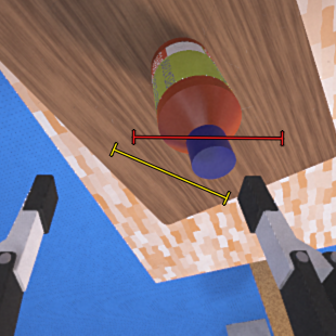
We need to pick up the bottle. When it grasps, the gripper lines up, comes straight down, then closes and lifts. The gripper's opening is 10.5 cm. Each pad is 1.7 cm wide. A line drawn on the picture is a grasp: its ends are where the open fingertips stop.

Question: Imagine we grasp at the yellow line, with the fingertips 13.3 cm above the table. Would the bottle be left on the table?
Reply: Yes.
